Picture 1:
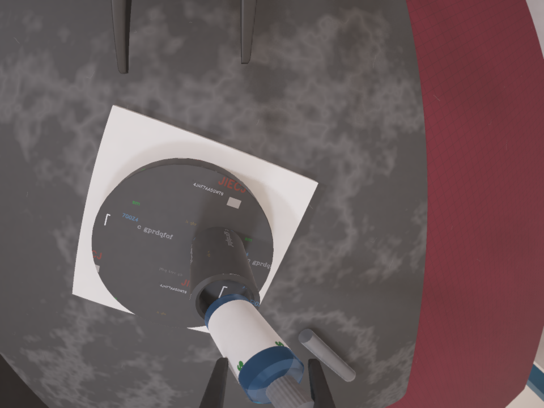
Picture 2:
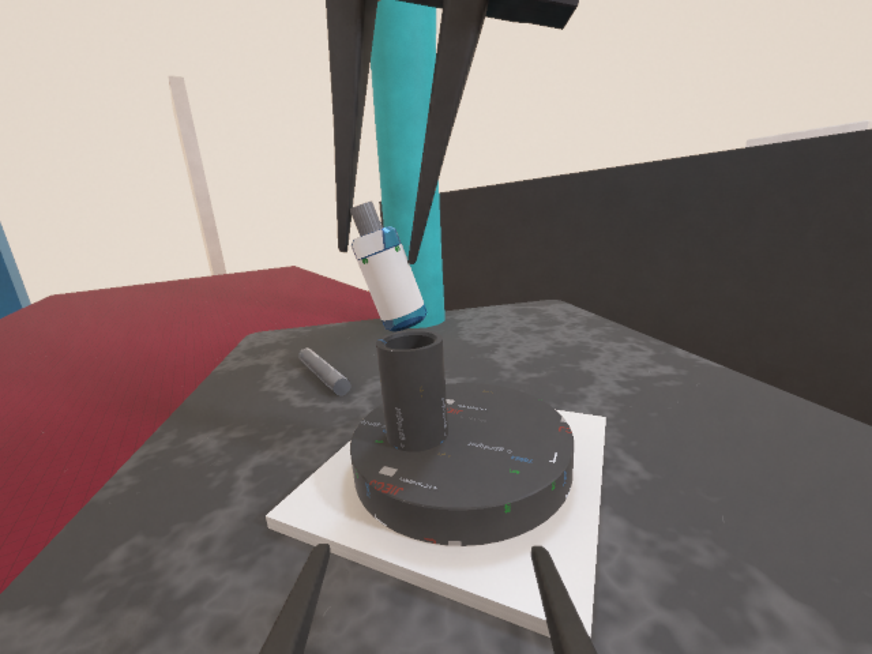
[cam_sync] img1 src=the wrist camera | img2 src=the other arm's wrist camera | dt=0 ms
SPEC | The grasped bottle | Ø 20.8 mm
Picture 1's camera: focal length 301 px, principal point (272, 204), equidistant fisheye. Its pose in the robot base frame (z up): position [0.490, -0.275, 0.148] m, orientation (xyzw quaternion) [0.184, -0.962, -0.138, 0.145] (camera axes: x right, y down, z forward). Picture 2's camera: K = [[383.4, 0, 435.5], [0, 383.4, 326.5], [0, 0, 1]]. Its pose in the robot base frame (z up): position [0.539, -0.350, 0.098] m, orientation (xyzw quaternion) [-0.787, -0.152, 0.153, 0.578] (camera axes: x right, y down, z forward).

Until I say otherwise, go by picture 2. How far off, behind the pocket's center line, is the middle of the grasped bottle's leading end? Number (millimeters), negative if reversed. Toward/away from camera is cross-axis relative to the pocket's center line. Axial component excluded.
-1.9
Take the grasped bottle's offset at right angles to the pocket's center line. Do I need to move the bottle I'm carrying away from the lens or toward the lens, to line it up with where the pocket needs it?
I need to move it away from the lens.
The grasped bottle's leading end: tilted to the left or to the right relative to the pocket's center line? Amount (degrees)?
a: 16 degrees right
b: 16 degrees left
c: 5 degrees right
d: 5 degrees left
a
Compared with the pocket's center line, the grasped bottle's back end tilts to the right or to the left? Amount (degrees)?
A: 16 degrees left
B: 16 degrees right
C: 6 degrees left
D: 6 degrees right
A
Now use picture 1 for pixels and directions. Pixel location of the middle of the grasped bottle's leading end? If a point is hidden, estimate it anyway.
(226, 312)
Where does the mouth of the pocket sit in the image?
(225, 303)
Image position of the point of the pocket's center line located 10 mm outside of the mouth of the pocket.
(227, 318)
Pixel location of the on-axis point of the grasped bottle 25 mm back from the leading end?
(253, 351)
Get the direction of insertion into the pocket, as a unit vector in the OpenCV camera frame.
[-0.23, -0.32, 0.92]
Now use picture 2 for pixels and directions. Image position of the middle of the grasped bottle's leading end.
(407, 323)
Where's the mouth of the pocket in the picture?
(409, 339)
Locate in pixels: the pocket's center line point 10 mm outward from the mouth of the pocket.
(407, 319)
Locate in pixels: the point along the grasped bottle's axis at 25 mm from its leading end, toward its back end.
(387, 272)
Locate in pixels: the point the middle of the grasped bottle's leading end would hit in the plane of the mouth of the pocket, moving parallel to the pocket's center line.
(409, 341)
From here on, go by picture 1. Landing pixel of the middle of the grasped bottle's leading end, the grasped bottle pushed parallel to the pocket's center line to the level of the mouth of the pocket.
(224, 300)
